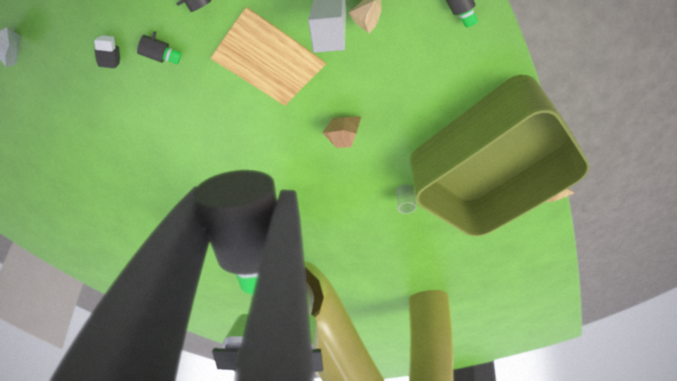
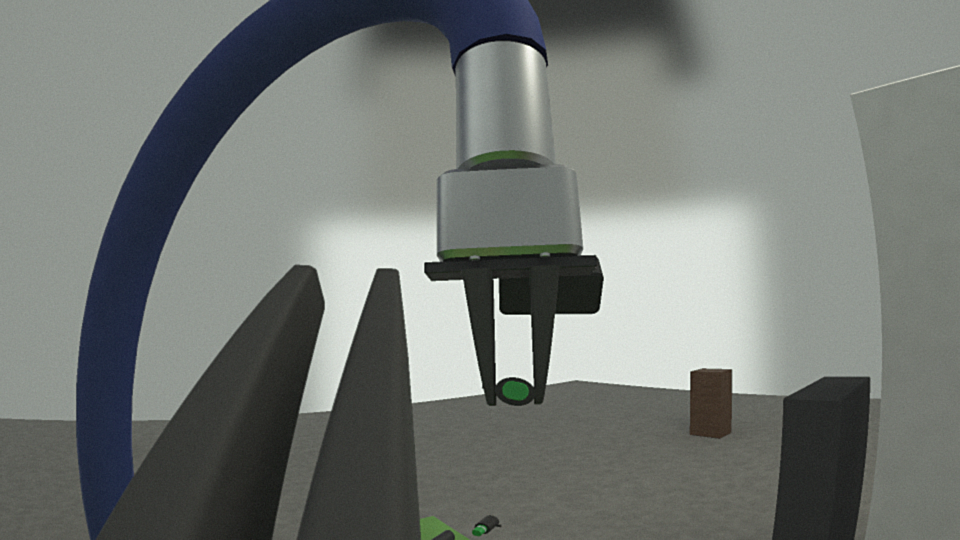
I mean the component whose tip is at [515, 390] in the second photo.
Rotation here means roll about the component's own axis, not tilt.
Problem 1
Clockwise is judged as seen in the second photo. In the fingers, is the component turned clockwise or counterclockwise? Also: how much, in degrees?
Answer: 13° clockwise

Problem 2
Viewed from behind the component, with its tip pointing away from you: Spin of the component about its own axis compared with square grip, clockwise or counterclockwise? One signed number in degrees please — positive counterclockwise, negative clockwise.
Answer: 13

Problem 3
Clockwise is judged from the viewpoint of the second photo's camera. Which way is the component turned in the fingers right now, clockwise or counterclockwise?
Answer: Clockwise
